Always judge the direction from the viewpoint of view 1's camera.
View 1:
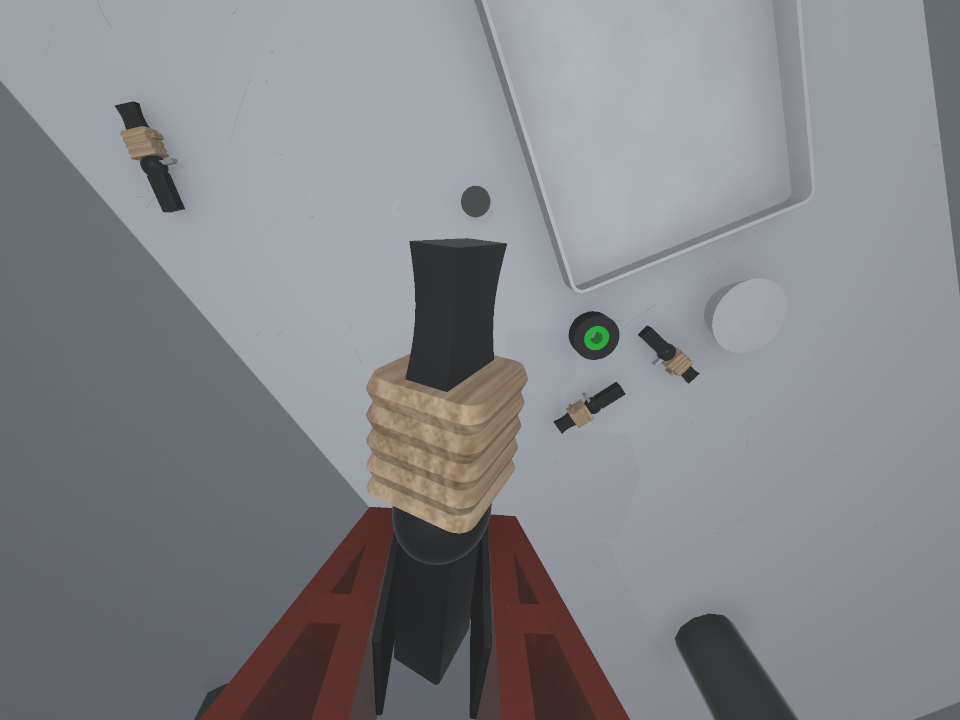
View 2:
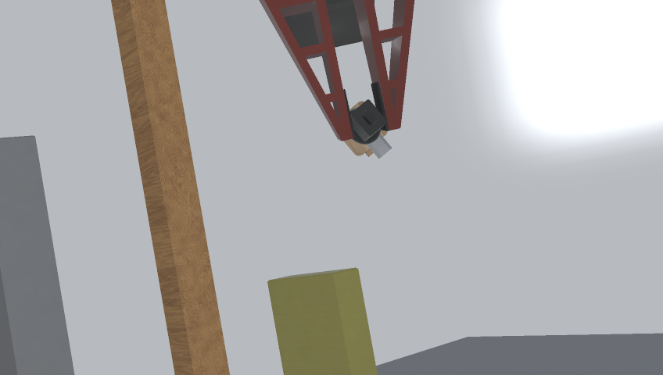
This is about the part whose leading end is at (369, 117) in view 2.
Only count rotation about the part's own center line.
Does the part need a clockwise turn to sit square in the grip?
no
